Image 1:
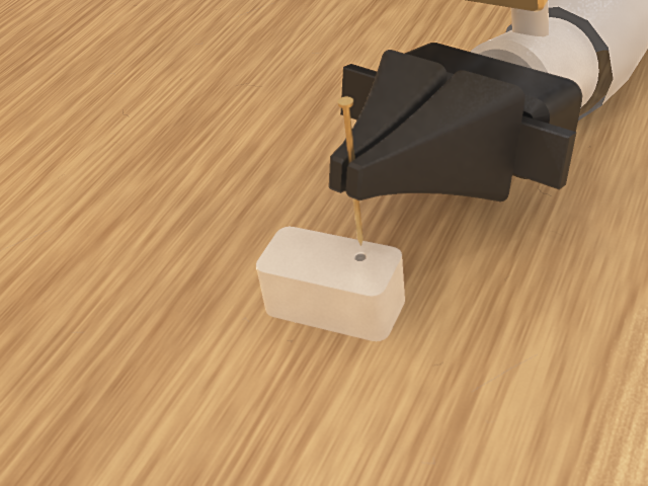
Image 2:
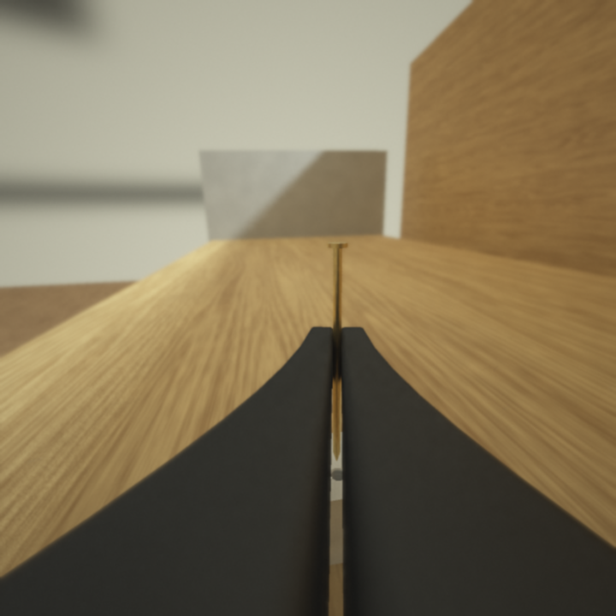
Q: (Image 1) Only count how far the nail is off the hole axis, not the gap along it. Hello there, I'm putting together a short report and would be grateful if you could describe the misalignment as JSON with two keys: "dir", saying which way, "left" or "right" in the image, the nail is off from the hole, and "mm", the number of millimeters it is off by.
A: {"dir": "right", "mm": 0.6}
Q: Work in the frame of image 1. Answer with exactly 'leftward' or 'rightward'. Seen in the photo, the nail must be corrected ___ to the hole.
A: leftward
